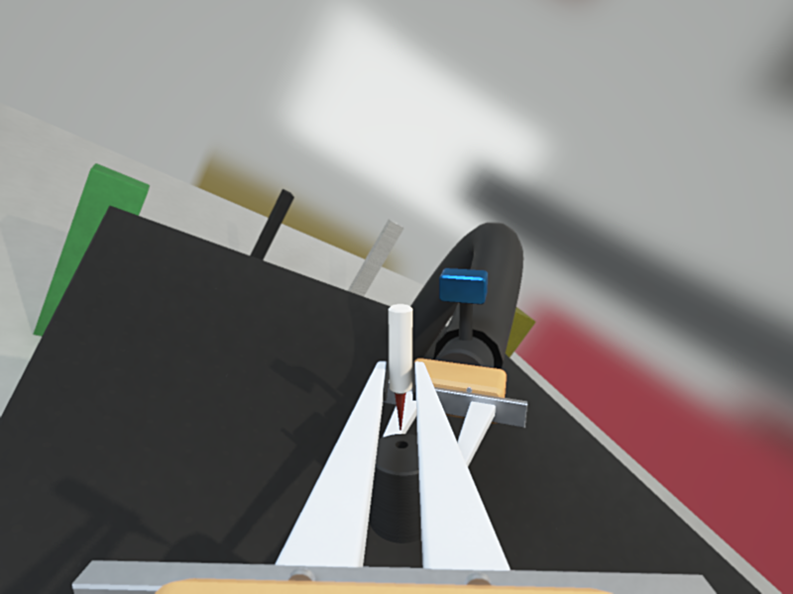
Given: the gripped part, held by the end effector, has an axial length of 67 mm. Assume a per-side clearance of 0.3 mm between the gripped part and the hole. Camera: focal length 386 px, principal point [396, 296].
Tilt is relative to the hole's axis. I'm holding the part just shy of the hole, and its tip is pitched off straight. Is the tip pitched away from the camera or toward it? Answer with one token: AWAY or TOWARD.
AWAY

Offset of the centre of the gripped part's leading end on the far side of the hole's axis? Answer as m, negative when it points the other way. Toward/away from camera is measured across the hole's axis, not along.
-0.0033

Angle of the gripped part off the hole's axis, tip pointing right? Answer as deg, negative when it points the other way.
1

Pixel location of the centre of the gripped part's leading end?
[400, 429]

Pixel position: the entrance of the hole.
[401, 444]

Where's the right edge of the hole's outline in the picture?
[408, 444]

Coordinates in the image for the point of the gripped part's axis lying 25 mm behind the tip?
[400, 386]

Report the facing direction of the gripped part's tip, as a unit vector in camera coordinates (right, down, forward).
[0.00, 0.97, 0.25]

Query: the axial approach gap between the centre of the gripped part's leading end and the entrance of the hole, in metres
0.0108

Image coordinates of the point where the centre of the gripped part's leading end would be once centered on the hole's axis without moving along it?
[402, 426]

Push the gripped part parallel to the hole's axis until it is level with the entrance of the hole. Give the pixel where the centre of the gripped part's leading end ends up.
[400, 448]

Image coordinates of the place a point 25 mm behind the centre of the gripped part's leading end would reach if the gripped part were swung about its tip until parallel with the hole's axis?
[401, 385]
